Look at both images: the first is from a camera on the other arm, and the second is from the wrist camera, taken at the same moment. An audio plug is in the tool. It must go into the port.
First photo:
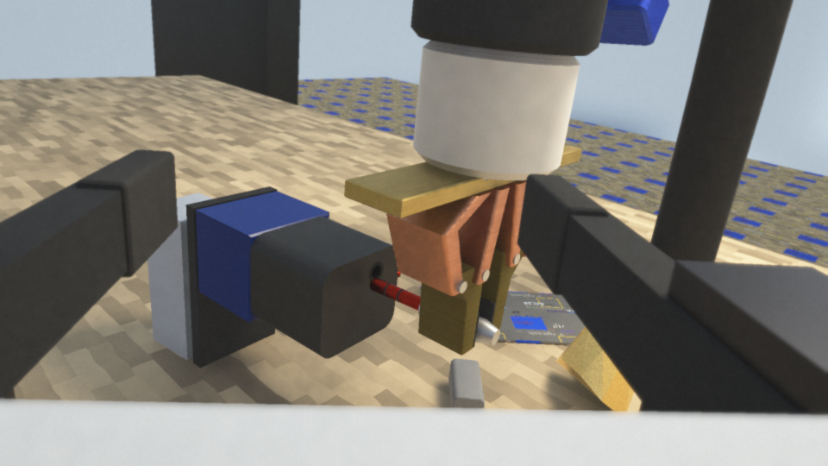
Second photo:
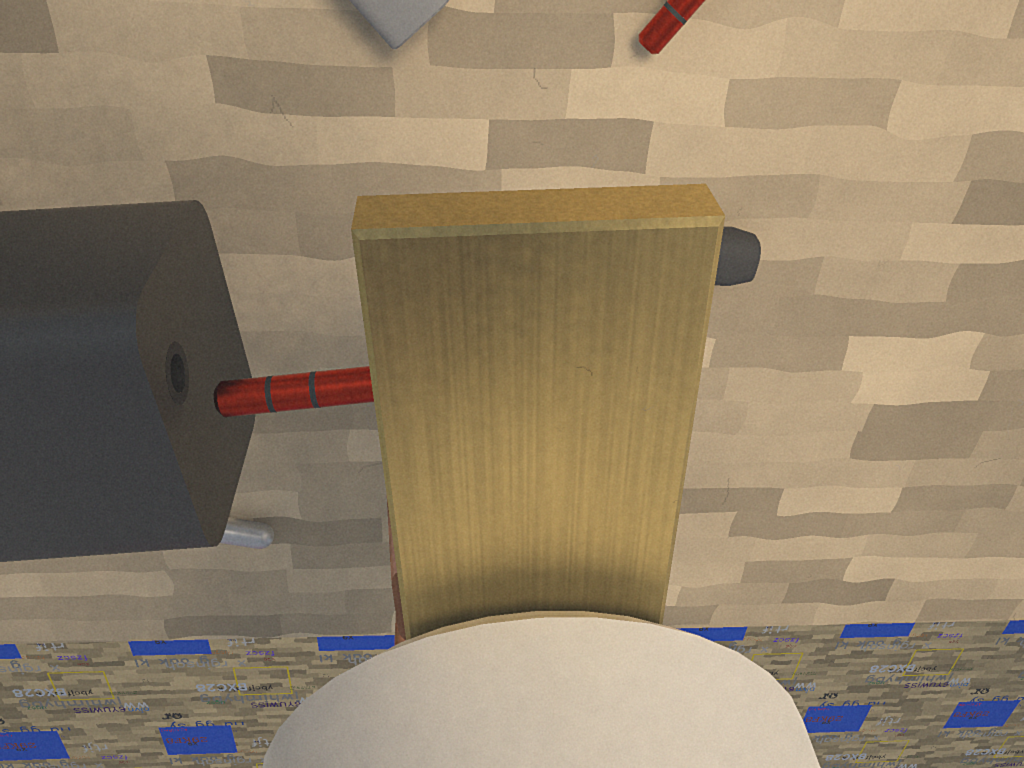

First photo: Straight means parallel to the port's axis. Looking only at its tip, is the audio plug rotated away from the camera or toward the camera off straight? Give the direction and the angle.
Toward the camera, 2.1°
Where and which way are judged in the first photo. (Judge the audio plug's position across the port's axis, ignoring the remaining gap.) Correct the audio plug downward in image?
No
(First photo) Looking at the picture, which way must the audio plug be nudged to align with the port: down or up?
Up
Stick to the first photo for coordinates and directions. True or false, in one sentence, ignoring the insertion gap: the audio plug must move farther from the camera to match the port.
True, it must move farther from the camera.
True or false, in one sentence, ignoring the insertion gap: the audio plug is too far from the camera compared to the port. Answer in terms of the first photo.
False, it is not too far from the camera.
